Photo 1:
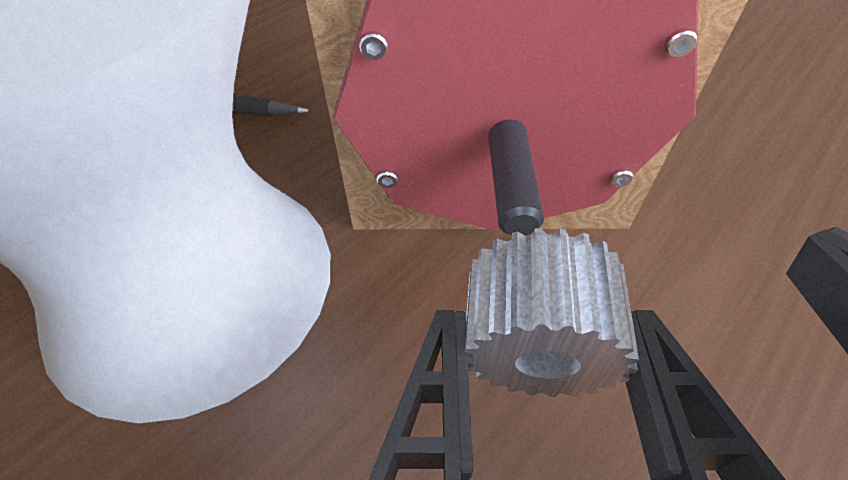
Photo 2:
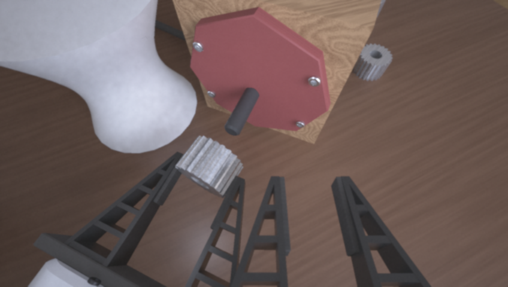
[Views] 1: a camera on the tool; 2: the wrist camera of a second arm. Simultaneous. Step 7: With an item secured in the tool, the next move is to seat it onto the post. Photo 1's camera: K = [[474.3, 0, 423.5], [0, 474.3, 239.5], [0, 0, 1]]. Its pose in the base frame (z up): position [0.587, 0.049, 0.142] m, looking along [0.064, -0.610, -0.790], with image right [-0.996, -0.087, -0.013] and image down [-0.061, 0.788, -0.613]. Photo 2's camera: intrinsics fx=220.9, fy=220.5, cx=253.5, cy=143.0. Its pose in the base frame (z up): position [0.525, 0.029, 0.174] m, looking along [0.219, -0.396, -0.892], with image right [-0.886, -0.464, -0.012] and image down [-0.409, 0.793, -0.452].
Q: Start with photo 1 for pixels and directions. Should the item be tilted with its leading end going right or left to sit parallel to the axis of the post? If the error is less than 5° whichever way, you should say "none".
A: Left
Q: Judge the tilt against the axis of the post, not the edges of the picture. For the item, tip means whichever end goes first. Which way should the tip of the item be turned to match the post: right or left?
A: Left
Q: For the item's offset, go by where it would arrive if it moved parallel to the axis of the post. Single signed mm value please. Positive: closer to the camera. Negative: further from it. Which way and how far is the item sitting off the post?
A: 4.1
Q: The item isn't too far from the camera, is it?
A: No, it isn't.
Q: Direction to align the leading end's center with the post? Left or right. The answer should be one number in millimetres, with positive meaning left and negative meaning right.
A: 3.1
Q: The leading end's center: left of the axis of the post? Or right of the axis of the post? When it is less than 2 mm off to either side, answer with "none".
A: Right
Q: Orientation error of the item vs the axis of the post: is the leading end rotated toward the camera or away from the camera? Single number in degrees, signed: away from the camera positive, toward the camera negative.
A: 2
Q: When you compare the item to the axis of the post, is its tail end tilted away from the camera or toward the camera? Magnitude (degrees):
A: 2° toward
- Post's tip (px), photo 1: [521, 226]
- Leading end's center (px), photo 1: [544, 275]
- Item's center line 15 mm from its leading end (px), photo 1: [546, 340]
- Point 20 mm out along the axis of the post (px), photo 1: [532, 297]
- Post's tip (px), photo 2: [231, 132]
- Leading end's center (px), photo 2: [220, 153]
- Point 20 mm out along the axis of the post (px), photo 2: [216, 159]
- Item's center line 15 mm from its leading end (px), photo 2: [204, 174]
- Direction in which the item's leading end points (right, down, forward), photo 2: [0.49, -0.78, 0.39]
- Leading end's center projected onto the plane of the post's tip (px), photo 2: [233, 129]
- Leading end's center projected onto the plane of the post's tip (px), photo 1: [532, 212]
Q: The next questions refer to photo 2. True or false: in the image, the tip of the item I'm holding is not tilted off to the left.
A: True
